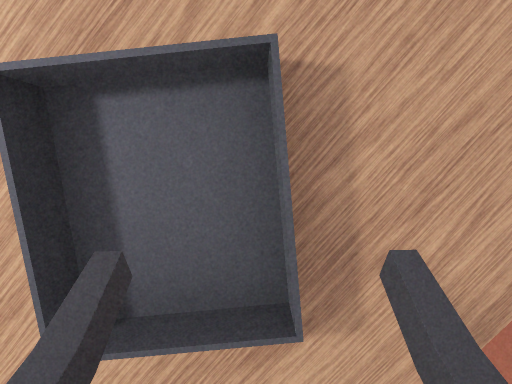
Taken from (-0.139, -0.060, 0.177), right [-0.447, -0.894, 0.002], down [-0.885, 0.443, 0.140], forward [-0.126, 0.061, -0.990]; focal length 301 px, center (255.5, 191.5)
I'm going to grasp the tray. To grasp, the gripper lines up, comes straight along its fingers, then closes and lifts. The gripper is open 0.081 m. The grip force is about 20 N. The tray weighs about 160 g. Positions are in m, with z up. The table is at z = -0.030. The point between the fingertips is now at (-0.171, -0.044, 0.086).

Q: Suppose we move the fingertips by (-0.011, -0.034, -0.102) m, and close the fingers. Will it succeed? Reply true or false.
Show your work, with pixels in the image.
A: Open fingertips: (247, 198) and (372, 197)
Their height above the table: 0.014 m
Way in: clear.
The fingers overlap it by 0.037 m from their tips.
Width at the pads: 0.005 m
Once gripped, the pads press on it head-on.
Weight: about 160 g
Center of mass: (168, 203)
The pads can hold that.
Answer: true

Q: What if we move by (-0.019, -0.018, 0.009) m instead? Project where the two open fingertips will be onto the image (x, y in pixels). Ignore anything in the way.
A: (201, 305) and (480, 304)
